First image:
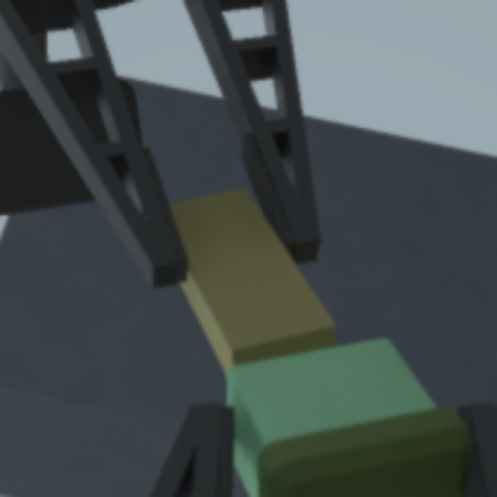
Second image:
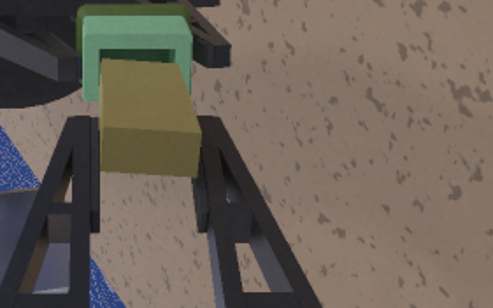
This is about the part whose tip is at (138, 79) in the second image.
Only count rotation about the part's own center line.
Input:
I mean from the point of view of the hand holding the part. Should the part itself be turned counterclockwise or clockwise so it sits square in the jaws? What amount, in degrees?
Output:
Counterclockwise, 4°
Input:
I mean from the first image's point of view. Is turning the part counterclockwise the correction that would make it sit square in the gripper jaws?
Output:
No
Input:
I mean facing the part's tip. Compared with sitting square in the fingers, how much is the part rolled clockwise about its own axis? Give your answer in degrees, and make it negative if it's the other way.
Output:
-4
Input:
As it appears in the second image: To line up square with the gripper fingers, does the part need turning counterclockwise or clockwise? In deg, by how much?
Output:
Counterclockwise, 4°
